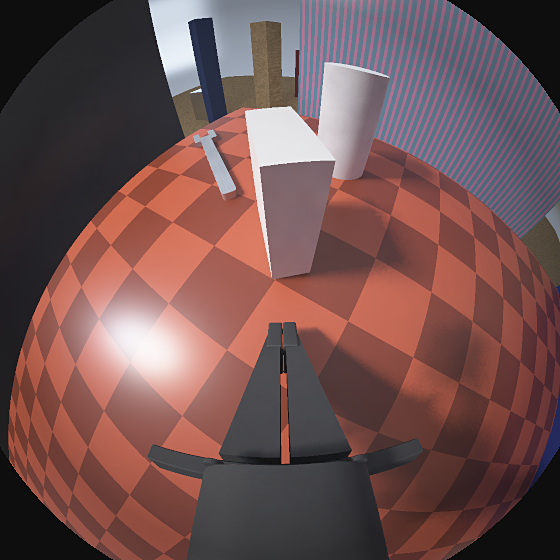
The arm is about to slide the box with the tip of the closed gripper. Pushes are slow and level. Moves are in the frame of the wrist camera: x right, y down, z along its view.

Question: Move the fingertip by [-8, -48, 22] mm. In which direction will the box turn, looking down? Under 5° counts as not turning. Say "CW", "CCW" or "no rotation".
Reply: CW

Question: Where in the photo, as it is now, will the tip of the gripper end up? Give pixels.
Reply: [270, 255]

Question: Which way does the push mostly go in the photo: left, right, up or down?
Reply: up

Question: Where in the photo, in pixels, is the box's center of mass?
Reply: [280, 194]
